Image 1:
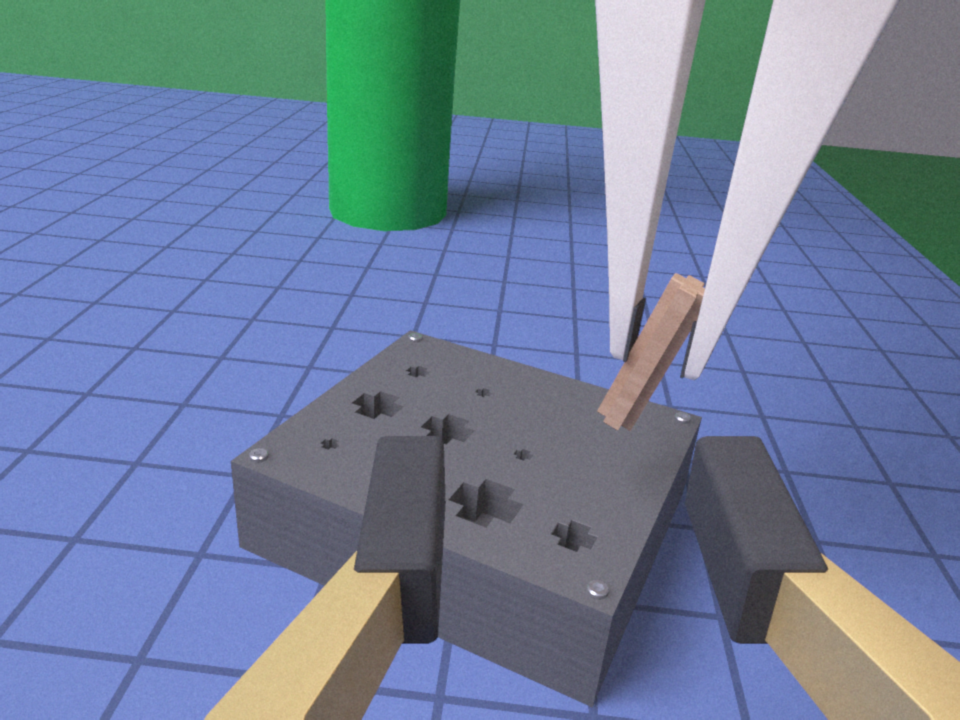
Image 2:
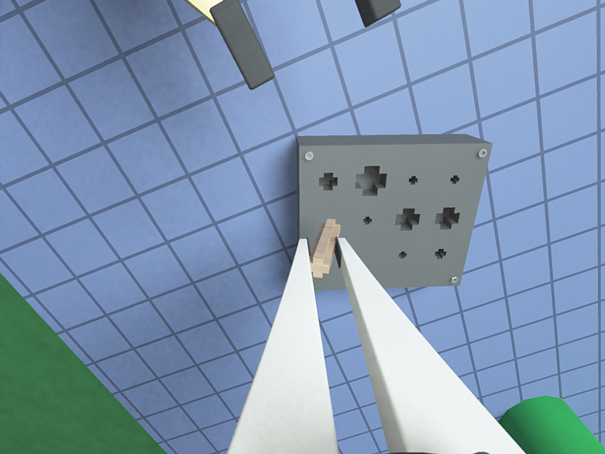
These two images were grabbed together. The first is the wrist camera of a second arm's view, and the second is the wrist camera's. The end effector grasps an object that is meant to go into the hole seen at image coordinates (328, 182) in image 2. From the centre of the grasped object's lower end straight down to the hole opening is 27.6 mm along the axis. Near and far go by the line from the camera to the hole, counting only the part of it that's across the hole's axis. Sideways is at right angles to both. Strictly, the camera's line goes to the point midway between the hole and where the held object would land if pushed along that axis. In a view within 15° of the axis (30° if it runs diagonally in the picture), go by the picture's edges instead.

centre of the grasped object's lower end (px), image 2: [331, 227]
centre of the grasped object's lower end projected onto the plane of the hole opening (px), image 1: [599, 501]
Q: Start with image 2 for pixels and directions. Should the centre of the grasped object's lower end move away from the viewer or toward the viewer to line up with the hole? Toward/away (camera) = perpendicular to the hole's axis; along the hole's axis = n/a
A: toward
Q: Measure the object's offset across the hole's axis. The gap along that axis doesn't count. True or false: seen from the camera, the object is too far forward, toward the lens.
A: False
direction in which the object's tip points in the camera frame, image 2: [0.22, -0.44, 0.87]
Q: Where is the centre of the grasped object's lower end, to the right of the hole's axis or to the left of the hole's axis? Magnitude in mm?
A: left, 7.3 mm
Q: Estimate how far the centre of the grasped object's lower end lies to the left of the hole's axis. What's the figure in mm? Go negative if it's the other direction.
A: 7.3
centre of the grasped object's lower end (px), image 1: [615, 418]
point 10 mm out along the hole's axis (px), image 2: [330, 187]
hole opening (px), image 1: [574, 535]
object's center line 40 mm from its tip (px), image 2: [318, 266]
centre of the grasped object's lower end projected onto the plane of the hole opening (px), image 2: [325, 208]
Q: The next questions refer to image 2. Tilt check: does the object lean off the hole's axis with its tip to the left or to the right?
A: right
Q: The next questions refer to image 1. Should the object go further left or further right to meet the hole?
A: left
